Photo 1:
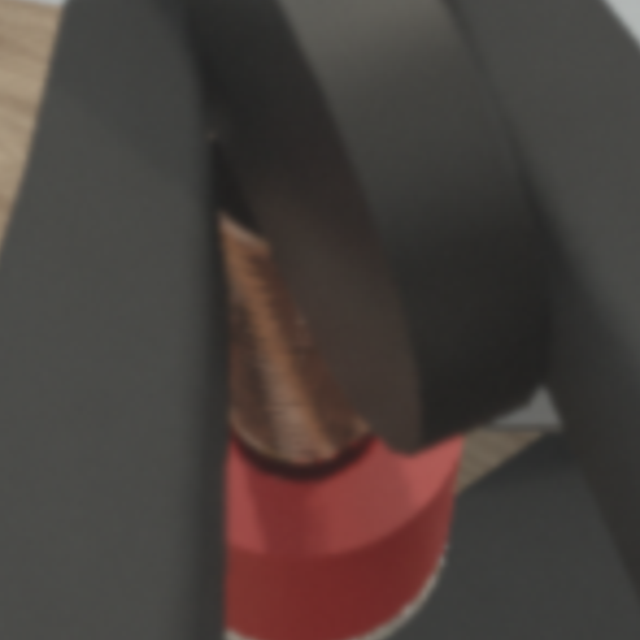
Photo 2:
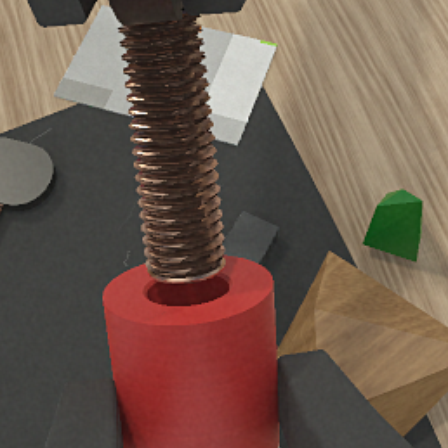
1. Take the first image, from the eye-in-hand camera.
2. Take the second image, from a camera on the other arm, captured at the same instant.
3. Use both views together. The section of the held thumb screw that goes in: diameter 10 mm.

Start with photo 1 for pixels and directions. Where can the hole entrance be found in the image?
[303, 406]
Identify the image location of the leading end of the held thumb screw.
[303, 395]
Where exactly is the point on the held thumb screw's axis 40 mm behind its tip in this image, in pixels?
[291, 91]
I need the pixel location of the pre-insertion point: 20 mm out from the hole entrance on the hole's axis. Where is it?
[300, 280]
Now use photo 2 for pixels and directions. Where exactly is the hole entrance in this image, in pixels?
[187, 286]
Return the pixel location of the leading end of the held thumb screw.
[186, 269]
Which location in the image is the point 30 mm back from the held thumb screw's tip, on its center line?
[159, 25]
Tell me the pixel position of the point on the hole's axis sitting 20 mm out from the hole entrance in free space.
[171, 130]
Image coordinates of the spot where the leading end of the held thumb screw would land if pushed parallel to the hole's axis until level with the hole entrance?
[188, 286]
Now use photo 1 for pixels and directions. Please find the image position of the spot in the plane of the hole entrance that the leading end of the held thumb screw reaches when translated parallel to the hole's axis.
[303, 408]
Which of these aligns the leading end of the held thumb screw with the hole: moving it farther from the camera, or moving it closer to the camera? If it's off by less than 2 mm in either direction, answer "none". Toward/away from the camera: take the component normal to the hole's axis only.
none
